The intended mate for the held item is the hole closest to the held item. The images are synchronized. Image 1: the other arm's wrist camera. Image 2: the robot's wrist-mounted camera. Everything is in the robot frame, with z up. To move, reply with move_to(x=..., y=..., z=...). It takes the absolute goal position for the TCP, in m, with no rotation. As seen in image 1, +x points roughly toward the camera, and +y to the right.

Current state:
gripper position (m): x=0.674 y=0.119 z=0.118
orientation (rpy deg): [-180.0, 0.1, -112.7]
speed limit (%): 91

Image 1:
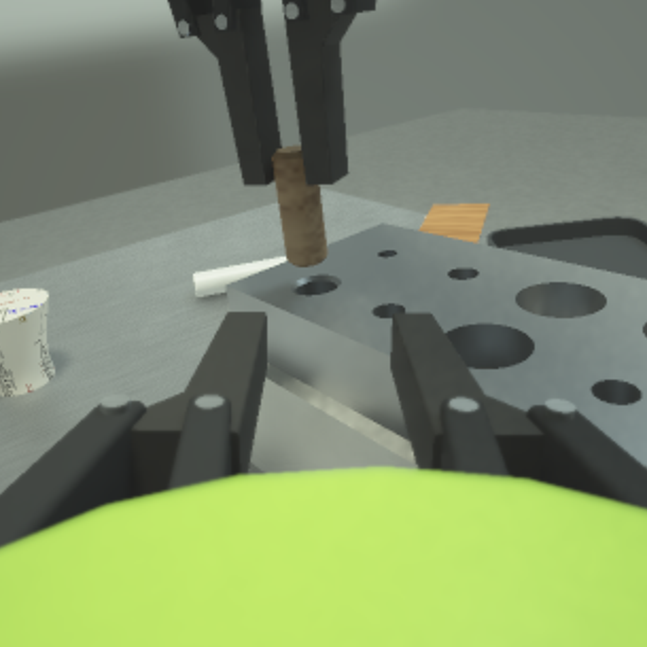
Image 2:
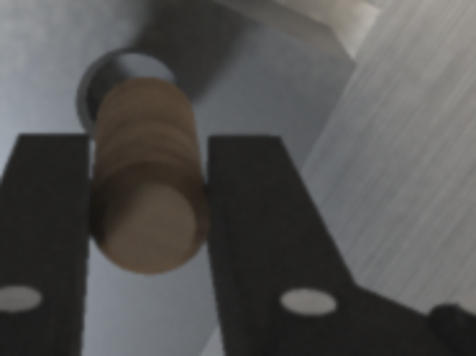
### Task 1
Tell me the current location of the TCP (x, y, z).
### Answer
x=0.674 y=0.119 z=0.118
